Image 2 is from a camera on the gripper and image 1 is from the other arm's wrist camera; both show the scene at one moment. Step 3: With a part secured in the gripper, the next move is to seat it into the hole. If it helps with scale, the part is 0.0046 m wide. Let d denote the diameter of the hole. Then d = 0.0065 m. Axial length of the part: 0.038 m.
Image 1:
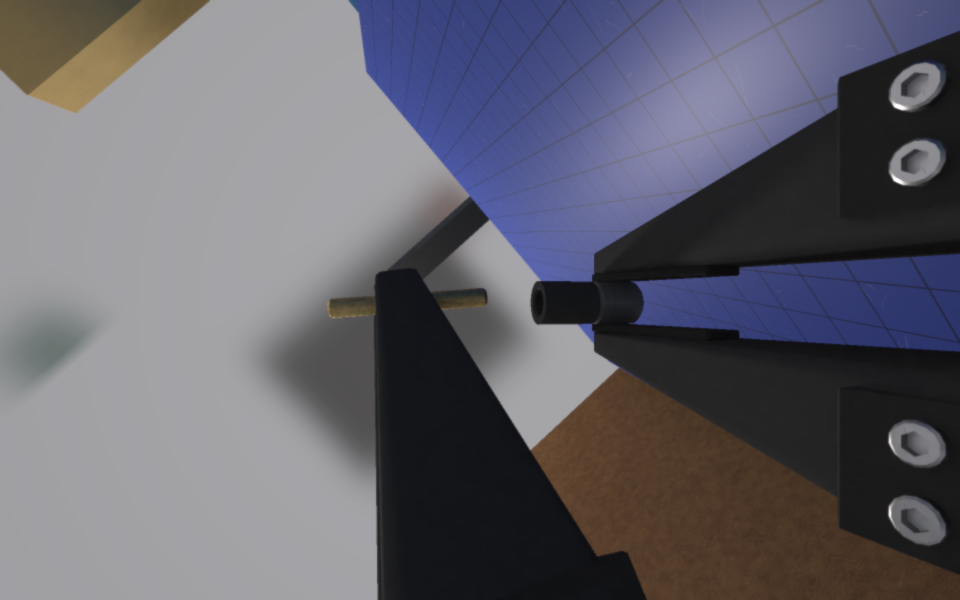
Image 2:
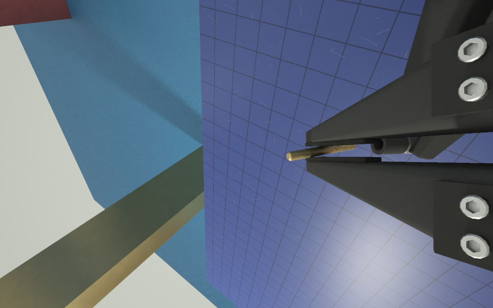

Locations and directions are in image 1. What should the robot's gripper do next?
Swing the part's tail end 4° toward the top of the picture and 7° nearer to the camera, pivoting on its tip. Shift the part 1 mm toward the bottom of the picture and 1 mm nearer to the camera. Then push it straight in.
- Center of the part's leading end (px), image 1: (486, 296)
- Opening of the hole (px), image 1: (537, 302)
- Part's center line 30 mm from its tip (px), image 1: (363, 305)
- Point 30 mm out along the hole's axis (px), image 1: (418, 302)
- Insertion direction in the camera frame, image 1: [0.97, 0.00, 0.24]
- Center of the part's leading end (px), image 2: (354, 144)
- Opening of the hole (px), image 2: (377, 144)
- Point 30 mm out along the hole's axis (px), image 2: (327, 144)
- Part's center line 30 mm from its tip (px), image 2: (302, 153)
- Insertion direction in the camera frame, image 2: [0.97, -0.02, 0.24]
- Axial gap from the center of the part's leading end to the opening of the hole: 13 mm
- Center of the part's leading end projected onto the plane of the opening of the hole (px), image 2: (375, 144)
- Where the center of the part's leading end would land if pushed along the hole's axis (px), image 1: (536, 297)
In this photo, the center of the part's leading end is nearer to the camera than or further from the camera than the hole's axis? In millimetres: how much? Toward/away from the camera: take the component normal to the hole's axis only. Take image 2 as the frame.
Further, 2 mm
